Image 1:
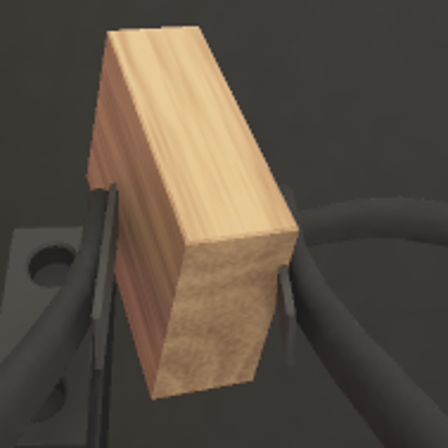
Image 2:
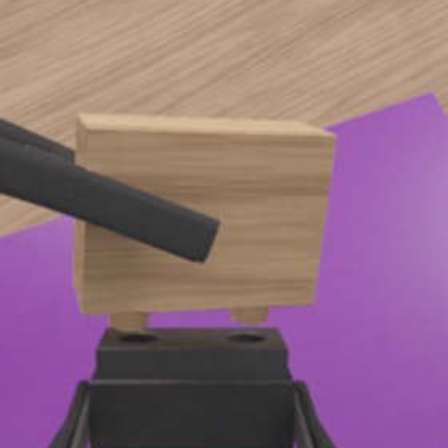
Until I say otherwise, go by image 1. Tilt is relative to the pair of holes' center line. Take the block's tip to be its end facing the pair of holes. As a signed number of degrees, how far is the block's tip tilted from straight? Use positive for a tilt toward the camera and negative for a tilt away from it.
+3°
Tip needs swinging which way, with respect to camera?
Away from the camera.
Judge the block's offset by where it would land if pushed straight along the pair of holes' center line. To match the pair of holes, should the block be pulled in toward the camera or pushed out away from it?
Pushed out
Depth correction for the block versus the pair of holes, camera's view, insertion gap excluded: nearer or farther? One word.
farther
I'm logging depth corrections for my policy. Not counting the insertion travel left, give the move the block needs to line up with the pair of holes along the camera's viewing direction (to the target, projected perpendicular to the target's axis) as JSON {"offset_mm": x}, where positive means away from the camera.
{"offset_mm": 4}
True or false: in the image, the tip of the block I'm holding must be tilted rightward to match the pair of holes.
True
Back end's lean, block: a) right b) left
a
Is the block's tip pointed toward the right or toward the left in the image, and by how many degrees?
Toward the left, 11°
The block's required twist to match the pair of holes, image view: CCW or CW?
CW
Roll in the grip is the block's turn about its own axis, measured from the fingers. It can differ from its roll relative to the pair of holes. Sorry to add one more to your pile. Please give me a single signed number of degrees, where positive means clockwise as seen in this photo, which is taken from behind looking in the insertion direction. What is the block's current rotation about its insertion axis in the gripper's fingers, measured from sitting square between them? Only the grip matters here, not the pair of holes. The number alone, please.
-16
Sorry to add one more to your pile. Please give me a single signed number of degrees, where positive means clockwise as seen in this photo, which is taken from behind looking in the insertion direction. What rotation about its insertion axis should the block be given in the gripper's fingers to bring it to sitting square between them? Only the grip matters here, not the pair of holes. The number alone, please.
16
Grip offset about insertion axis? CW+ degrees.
-16°
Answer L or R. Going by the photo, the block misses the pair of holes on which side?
R
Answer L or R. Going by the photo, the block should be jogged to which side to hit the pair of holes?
L
